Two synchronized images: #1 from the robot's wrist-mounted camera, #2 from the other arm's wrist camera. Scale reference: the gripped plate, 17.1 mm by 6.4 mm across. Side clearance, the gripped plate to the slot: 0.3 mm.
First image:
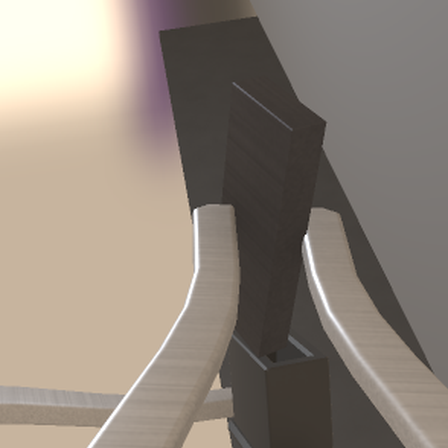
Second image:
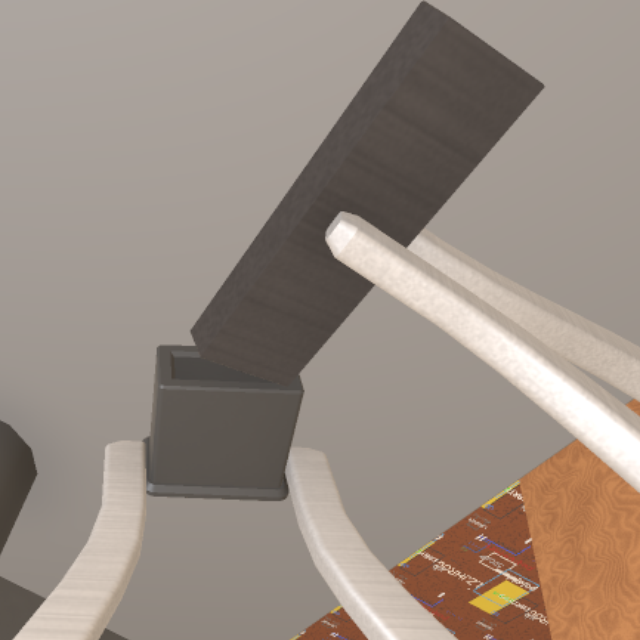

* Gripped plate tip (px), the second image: (238, 360)
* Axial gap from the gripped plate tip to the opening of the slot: 5.0 mm
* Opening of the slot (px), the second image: (228, 366)
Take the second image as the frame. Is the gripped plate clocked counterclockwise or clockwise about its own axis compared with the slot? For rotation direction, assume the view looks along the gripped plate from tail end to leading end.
Counterclockwise
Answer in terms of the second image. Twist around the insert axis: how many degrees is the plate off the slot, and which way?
12.9°, counterclockwise
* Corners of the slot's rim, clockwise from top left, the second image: (174, 353), (278, 357), (284, 380), (175, 376)
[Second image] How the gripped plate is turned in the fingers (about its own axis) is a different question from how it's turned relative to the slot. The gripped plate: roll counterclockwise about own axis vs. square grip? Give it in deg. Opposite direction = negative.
+28.6
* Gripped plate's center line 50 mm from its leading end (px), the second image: (484, 45)
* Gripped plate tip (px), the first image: (248, 324)
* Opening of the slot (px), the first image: (274, 342)
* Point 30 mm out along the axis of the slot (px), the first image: (265, 196)
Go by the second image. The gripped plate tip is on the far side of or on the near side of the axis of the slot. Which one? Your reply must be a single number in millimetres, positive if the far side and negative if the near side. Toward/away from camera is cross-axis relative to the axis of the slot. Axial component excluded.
-5.3
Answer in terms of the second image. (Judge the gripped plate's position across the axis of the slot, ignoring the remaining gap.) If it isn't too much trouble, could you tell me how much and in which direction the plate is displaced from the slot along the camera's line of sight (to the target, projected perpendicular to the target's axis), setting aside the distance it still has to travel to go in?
5.3 mm toward the camera
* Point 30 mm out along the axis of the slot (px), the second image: (255, 188)
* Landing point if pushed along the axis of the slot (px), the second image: (234, 385)
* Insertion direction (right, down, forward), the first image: [0.09, 0.98, 0.18]
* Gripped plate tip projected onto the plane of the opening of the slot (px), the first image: (250, 347)
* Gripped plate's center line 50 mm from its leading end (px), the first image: (277, 101)
